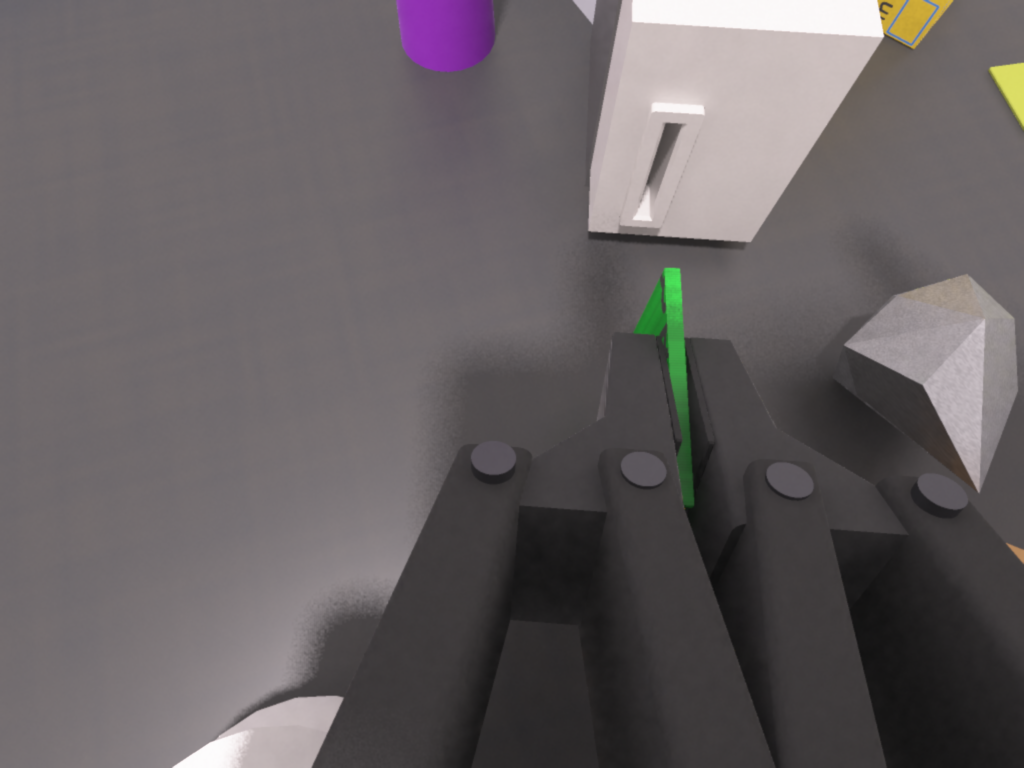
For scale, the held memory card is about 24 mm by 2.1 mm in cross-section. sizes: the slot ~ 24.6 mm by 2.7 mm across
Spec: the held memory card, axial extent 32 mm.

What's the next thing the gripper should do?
Swing the held memory card's back end 3° closer to the camera, pivoting on its leading end. Move the held memory card 0.9 mm right and 6.3 mm farther from the camera. Then slide it straight in.
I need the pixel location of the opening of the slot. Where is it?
[656, 176]
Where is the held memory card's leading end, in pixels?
[652, 305]
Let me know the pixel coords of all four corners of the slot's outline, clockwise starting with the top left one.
[665, 125], [682, 126], [649, 218], [635, 217]
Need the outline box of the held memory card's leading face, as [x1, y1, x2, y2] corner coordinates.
[630, 267, 679, 336]
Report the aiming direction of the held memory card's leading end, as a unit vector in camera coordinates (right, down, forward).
[0.03, -0.95, 0.31]
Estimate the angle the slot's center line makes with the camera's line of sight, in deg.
51
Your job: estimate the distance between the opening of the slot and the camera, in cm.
12.0 cm
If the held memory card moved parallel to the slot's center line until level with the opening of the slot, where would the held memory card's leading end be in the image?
[651, 152]
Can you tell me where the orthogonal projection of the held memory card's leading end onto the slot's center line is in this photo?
[658, 324]
